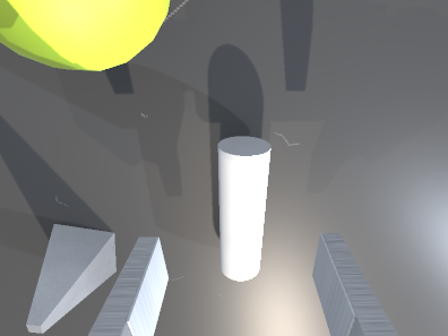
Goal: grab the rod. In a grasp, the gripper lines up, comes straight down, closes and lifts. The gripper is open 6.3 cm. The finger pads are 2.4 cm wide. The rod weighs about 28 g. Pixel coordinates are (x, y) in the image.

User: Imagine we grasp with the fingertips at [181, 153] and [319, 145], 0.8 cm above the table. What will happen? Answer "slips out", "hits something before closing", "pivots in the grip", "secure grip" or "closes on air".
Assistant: secure grip
